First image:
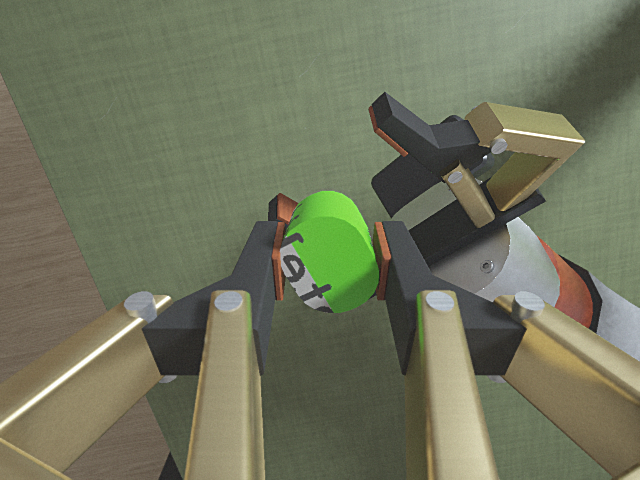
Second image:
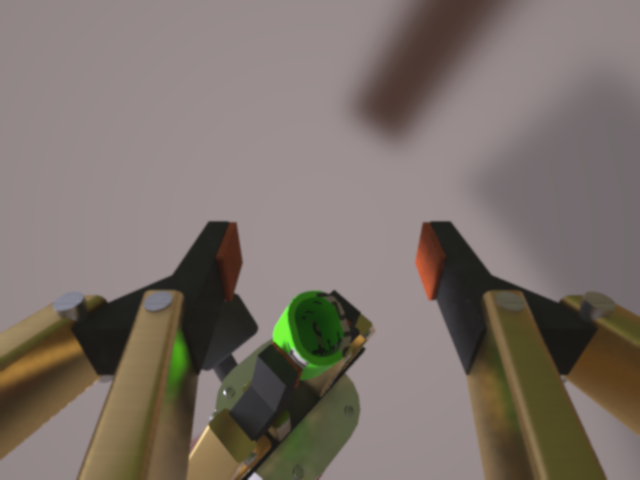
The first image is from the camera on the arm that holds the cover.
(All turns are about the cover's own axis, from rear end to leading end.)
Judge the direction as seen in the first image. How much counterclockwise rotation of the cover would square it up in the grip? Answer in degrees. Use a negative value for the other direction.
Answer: -29
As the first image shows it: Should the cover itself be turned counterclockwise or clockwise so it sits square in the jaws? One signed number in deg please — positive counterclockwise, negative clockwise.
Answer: -29
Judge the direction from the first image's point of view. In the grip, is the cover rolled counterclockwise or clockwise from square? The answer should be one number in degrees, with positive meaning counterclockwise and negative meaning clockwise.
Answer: 29
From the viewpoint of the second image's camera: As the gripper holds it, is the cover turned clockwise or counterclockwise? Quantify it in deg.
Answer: clockwise, 29 deg
